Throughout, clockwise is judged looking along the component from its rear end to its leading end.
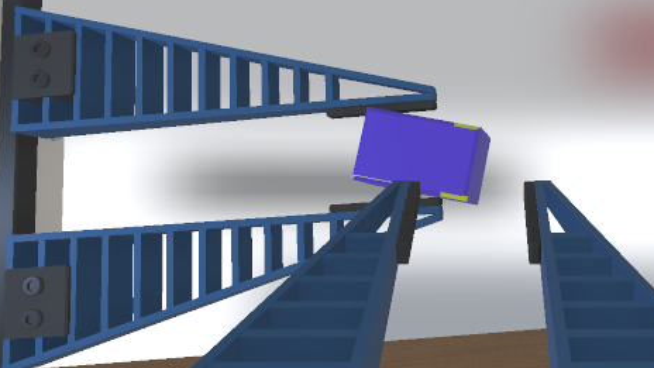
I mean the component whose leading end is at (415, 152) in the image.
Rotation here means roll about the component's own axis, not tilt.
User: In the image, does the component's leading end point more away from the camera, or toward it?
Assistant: toward
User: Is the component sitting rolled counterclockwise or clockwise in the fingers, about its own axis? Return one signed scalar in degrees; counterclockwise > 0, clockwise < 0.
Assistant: 15
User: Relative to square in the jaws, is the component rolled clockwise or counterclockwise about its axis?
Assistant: counterclockwise
